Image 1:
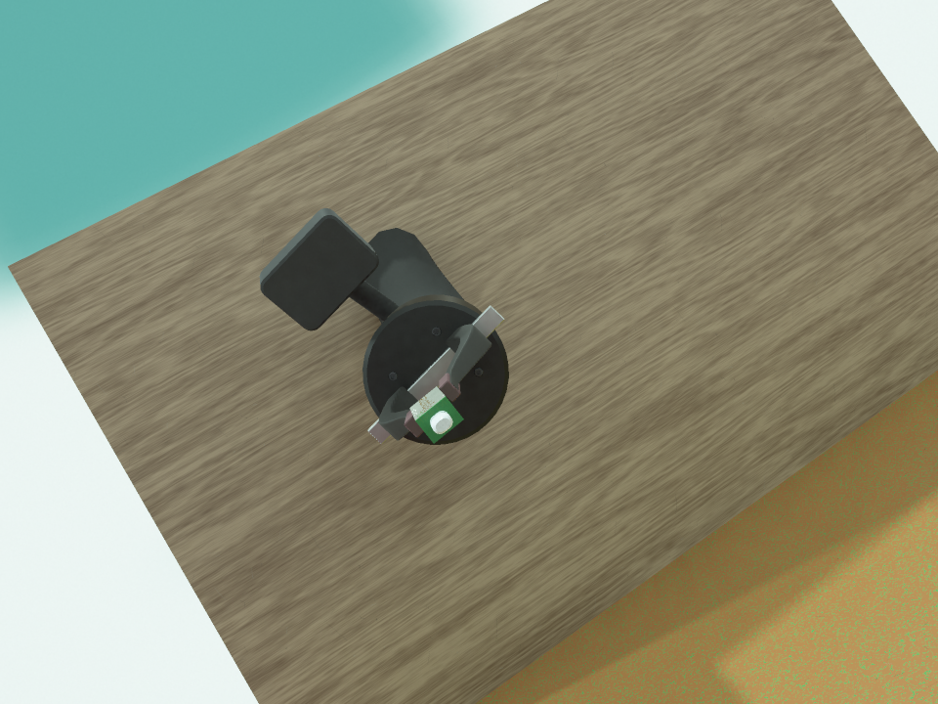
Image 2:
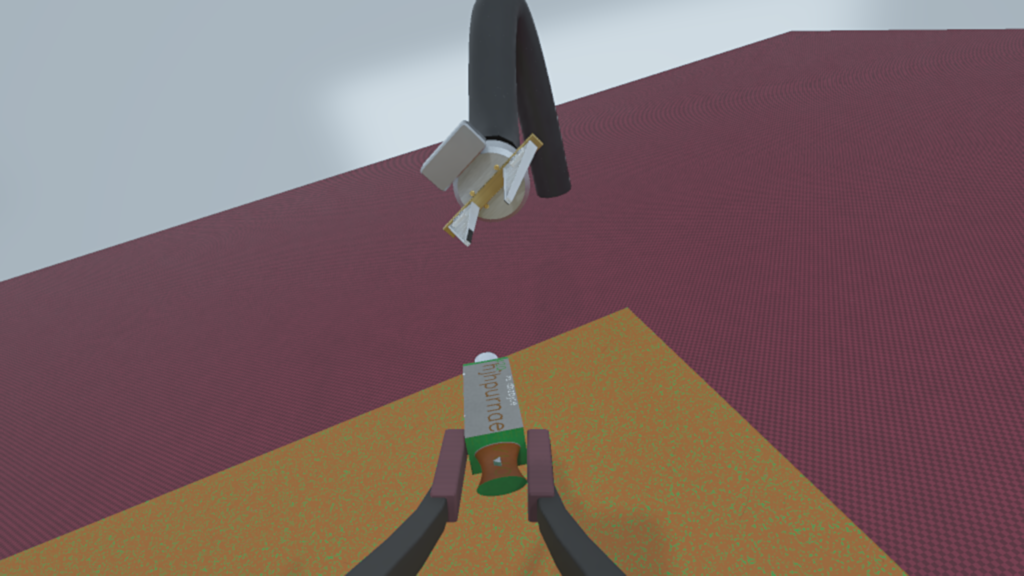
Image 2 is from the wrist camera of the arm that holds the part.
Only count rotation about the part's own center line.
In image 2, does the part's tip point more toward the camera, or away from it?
away
